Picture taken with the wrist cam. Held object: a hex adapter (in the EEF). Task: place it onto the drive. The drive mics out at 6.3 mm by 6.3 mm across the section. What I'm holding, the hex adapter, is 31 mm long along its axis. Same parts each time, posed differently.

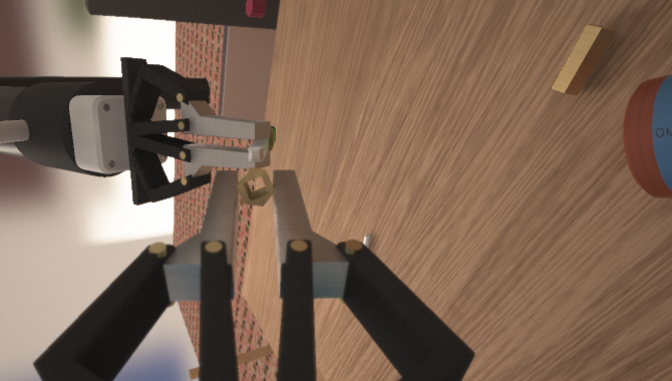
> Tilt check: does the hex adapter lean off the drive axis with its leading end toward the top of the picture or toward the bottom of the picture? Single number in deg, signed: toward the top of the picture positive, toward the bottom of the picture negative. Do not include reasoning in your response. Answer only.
-8

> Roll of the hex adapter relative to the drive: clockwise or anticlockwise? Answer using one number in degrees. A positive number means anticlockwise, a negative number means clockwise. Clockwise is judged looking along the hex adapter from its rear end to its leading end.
22

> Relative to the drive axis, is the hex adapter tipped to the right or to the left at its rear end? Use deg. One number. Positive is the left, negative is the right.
-5
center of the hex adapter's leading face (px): (255, 181)
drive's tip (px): (255, 154)
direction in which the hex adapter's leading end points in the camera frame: [-0.03, -0.11, 0.99]

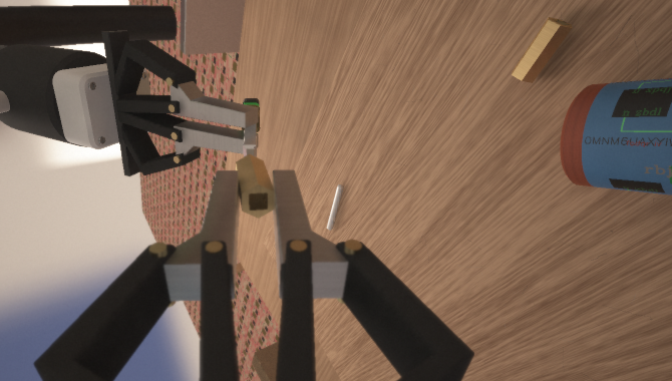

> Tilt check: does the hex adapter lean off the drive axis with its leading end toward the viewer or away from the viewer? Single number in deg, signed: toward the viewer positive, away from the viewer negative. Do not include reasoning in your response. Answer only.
0

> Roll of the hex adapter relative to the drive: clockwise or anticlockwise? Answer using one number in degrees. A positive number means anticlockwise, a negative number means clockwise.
0

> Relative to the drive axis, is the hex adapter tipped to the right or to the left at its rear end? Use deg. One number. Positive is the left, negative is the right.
-6
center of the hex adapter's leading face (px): (249, 168)
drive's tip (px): (250, 152)
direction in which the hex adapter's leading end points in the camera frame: [-0.14, -0.44, 0.89]

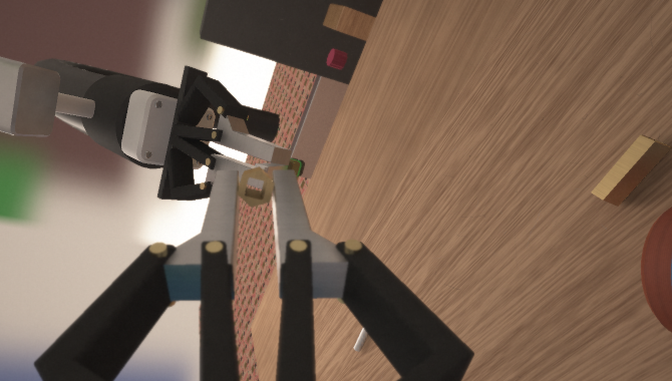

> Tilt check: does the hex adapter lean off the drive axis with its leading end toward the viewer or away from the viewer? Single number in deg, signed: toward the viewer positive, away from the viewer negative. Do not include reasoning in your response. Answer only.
-16

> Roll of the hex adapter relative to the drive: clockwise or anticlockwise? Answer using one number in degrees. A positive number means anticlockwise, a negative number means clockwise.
0

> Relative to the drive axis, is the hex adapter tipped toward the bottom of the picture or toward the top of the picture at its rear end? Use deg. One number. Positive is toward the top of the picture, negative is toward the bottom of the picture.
-4
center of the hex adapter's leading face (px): (255, 181)
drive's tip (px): (259, 171)
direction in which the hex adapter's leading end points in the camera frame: [-0.03, -0.11, 0.99]

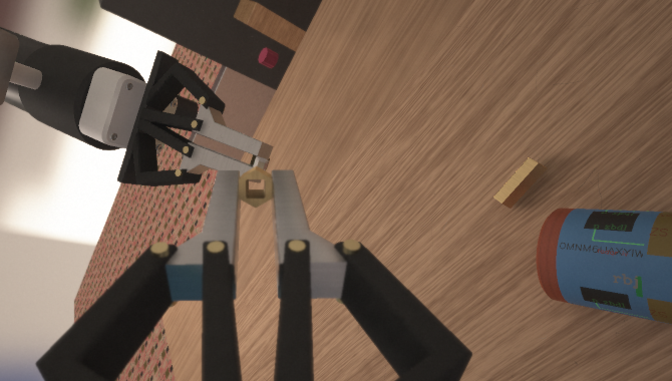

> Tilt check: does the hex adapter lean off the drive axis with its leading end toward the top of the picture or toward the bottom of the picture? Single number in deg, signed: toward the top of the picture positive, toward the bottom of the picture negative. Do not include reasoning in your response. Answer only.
0

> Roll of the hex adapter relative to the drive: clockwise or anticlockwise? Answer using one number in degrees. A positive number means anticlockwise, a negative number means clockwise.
19

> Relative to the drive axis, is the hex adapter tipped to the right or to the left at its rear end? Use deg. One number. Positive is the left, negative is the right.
1
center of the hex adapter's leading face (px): (256, 181)
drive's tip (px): (260, 165)
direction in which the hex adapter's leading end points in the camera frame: [-0.01, -0.12, 0.99]

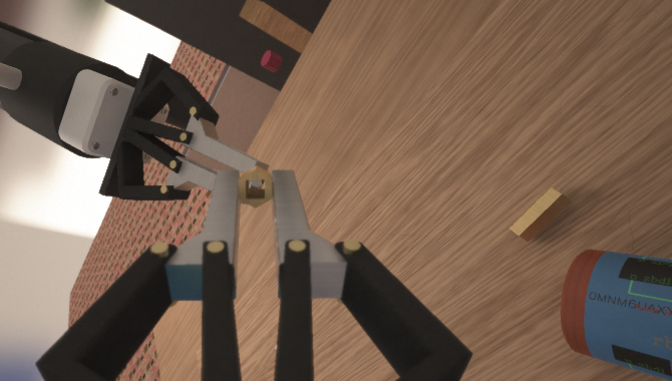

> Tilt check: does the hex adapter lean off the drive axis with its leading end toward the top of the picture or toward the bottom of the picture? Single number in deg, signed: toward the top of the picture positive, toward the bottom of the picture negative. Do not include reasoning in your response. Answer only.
1

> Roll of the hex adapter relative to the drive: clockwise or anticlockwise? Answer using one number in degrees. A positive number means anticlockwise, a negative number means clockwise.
21

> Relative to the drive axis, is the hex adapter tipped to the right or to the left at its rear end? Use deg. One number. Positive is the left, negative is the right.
1
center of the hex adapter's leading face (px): (257, 181)
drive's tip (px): (253, 190)
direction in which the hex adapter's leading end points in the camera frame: [-0.01, -0.13, 0.99]

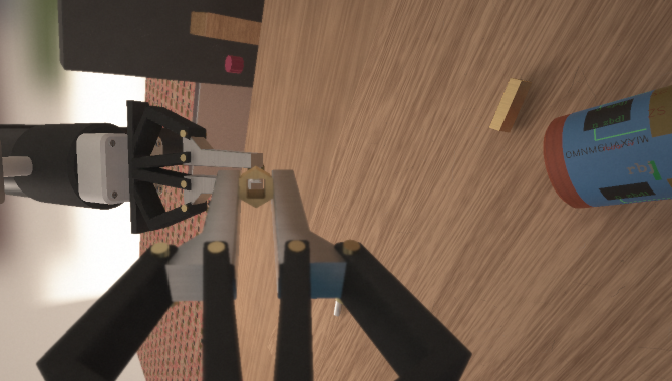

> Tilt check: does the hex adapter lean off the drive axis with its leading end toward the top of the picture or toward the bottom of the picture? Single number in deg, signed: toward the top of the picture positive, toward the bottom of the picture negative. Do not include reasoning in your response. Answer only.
0

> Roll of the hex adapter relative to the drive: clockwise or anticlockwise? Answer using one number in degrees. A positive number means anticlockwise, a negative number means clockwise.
0

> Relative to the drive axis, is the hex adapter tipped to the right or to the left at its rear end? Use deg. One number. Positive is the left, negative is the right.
0
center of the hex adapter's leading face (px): (255, 181)
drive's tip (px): (255, 177)
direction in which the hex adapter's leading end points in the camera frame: [-0.03, -0.11, 0.99]

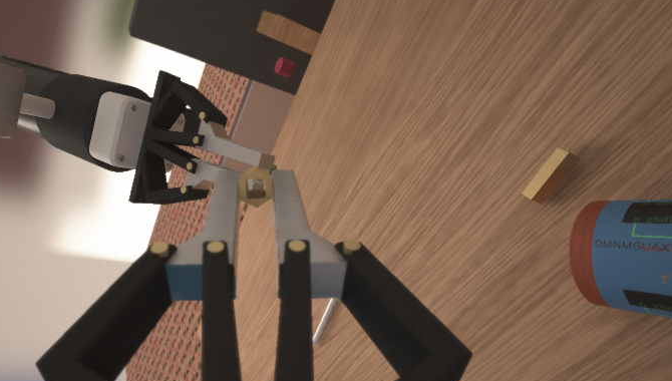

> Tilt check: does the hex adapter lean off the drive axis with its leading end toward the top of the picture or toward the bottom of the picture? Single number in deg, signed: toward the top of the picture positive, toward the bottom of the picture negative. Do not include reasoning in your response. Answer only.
1

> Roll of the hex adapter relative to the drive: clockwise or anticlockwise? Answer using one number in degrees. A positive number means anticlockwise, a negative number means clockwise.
18

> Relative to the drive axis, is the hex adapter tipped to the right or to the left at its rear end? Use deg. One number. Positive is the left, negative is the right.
-5
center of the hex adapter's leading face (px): (255, 181)
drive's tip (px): (256, 176)
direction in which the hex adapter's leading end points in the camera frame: [-0.03, -0.11, 0.99]

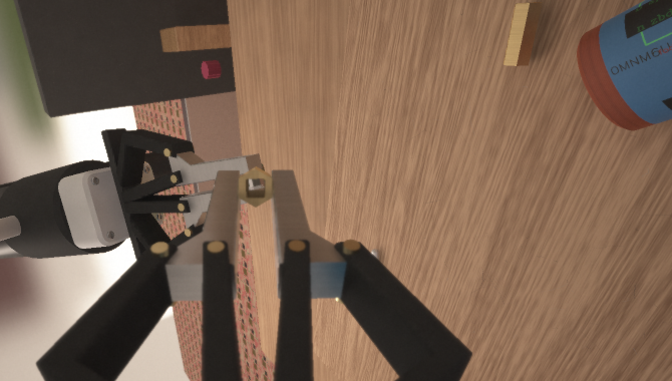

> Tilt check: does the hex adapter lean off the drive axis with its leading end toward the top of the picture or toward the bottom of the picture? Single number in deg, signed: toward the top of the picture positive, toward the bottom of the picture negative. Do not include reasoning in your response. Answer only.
0

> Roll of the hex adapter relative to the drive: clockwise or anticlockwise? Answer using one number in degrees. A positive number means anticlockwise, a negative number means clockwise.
-13

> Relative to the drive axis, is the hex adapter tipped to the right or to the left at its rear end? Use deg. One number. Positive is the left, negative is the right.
1
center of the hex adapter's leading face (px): (256, 182)
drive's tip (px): (256, 182)
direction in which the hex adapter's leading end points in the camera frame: [-0.02, -0.10, 0.99]
